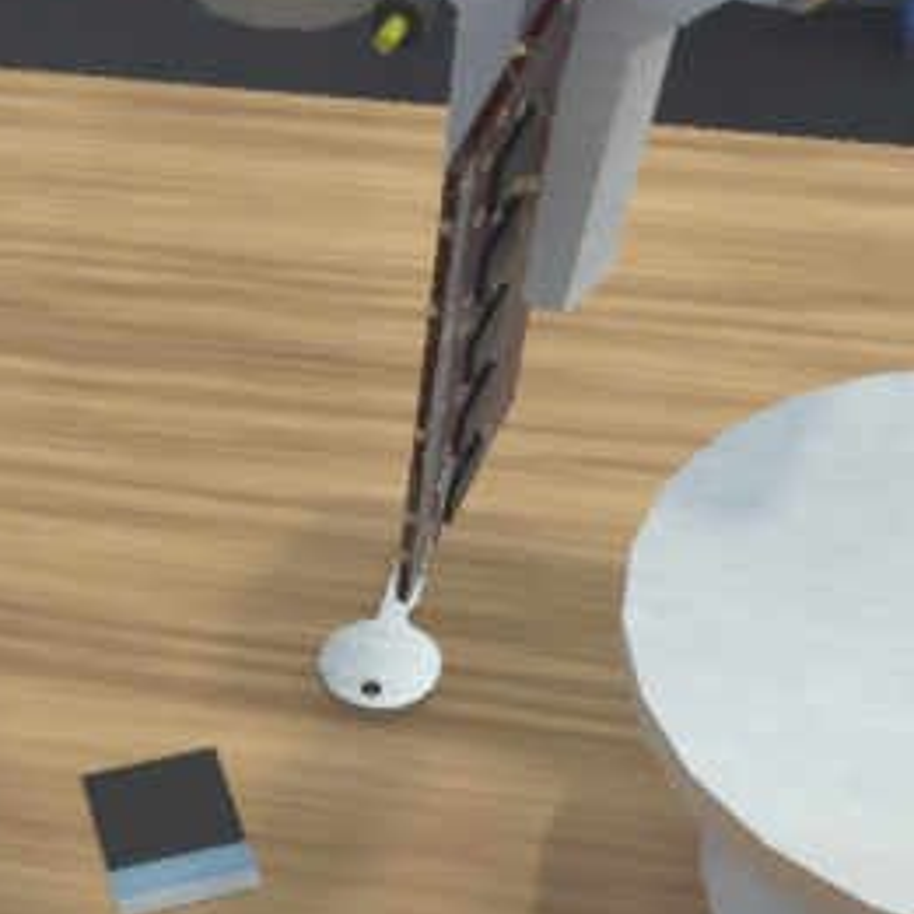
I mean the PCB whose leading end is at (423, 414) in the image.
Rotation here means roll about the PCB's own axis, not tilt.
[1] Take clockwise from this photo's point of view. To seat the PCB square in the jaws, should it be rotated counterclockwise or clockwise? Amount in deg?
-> Counterclockwise, 8 degrees
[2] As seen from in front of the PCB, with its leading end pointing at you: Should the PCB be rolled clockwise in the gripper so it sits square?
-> No
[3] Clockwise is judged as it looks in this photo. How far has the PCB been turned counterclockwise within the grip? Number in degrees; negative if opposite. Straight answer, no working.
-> -8
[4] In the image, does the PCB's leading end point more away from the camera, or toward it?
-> Toward
